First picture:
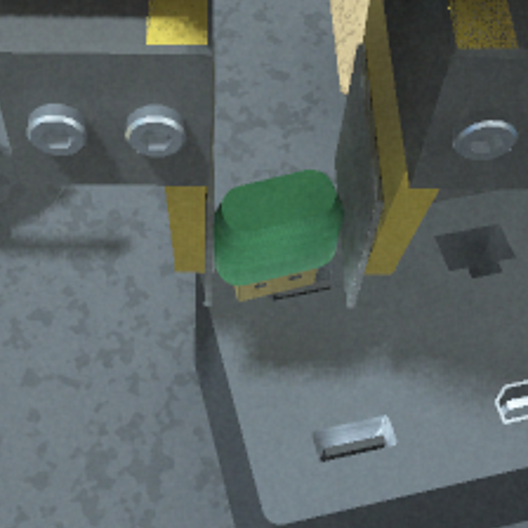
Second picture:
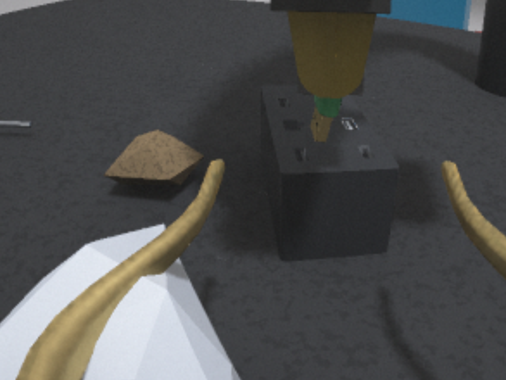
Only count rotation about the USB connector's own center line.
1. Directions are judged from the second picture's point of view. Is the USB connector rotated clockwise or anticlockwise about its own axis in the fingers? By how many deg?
anticlockwise, 14°
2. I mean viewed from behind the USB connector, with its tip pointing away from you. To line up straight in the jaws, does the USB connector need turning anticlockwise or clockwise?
clockwise
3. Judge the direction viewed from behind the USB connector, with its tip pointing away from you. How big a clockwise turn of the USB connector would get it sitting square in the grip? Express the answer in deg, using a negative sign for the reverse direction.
+14
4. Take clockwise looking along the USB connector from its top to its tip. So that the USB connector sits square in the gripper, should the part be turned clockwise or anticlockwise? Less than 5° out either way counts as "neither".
clockwise
